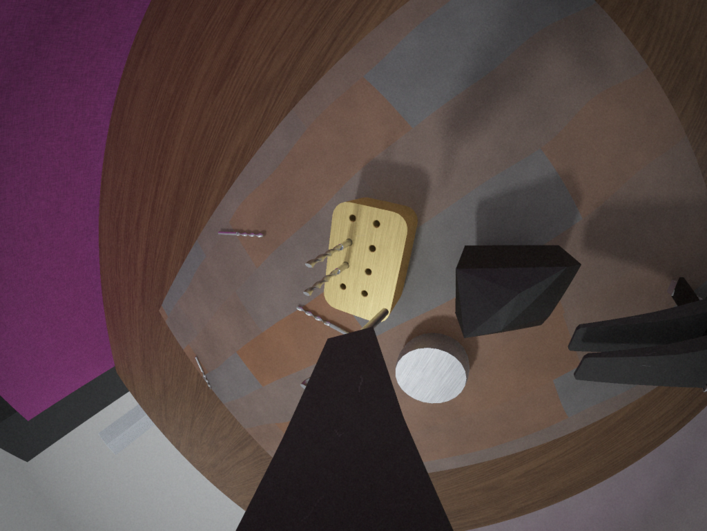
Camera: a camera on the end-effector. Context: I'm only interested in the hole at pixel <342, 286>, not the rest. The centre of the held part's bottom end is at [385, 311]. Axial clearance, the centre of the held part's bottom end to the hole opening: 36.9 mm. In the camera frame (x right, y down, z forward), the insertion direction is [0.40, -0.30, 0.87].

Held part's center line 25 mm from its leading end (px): [359, 336]
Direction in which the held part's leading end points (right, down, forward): [0.48, -0.25, 0.84]
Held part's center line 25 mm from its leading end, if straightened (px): [365, 340]
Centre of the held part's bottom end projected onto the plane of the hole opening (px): [404, 282]

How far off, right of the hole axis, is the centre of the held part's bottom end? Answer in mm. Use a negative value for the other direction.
38

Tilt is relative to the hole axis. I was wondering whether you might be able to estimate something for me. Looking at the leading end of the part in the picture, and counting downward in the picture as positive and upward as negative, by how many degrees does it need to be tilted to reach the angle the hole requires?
-3°

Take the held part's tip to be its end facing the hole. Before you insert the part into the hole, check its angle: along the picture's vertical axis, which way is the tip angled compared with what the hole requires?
Down

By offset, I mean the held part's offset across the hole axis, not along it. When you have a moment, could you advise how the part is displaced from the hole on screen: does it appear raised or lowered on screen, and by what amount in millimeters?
Raised, 9 mm

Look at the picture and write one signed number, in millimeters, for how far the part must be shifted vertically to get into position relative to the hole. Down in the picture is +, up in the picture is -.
+9 mm

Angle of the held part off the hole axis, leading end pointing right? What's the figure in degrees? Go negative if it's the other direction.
5

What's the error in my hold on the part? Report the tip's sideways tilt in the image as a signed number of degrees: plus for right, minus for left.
5°
